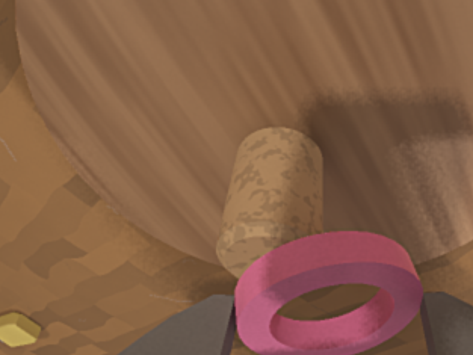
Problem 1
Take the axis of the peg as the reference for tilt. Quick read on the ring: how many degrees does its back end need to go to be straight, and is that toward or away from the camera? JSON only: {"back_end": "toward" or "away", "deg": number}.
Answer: {"back_end": "away", "deg": 2}
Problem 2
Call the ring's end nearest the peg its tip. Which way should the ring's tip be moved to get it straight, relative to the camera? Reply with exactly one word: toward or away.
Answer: toward
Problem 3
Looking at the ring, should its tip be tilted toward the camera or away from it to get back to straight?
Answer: toward
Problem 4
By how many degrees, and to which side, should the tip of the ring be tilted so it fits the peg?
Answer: 11° to the right
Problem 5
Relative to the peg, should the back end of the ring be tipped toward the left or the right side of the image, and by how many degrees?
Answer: Toward the left side, 11 degrees
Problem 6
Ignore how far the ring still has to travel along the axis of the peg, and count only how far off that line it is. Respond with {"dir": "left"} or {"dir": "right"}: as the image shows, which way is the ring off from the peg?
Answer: {"dir": "right"}
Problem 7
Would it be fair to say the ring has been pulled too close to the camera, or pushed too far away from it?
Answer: pushed
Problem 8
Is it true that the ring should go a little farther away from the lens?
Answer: No
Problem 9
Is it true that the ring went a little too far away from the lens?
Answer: Yes
